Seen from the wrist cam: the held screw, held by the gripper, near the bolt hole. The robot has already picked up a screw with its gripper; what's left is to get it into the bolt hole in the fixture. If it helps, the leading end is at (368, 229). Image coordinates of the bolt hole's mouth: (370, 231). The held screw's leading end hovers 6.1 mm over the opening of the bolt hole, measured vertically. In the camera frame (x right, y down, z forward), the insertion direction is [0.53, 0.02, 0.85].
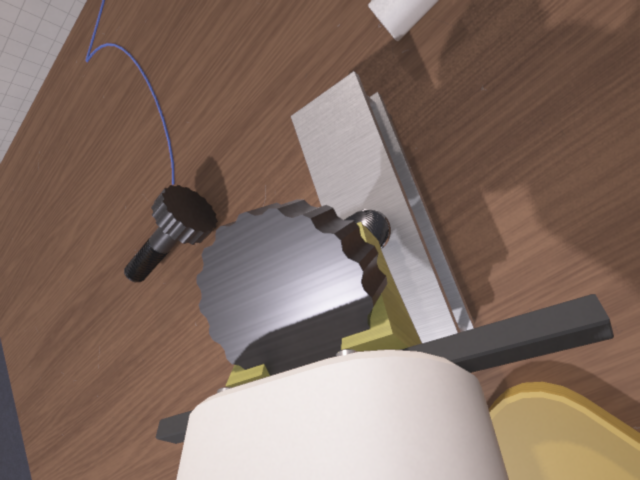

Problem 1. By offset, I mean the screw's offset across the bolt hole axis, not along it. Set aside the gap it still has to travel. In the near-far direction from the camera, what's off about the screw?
It's too near the camera.
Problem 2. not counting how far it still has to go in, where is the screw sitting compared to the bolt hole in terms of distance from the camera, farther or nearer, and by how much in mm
nearer, 1.5 mm
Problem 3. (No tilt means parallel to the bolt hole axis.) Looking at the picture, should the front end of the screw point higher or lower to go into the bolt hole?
lower
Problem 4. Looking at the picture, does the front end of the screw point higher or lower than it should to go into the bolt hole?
higher
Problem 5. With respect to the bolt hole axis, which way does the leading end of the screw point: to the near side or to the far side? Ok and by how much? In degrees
Far side, 12 degrees
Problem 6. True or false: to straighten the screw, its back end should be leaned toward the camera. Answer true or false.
false
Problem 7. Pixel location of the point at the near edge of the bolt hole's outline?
(390, 233)
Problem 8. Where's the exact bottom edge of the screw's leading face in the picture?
(367, 248)
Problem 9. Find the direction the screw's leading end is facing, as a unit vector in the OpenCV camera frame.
[0.36, -0.23, 0.90]
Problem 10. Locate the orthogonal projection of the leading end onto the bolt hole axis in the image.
(365, 230)
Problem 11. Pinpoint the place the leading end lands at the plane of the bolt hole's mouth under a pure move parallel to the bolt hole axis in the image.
(373, 230)
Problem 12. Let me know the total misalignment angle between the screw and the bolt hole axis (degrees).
18 degrees
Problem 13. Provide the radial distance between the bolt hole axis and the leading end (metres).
0.0017 m
